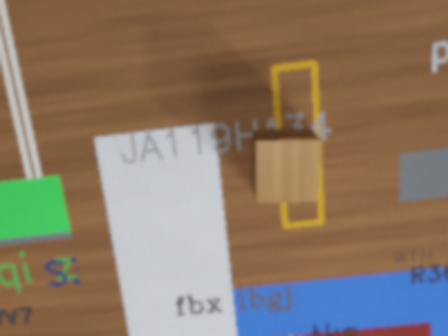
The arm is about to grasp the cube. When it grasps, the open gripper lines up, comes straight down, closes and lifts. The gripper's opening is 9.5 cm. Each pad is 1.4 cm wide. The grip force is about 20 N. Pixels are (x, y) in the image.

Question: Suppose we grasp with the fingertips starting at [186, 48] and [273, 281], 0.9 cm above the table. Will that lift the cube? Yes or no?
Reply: No
